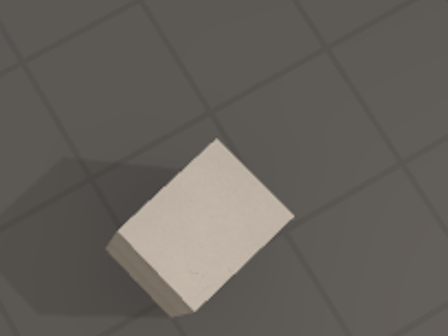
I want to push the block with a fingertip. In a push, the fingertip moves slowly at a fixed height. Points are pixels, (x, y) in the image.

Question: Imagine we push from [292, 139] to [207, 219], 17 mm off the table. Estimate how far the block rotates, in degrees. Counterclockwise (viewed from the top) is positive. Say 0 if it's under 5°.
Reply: 0
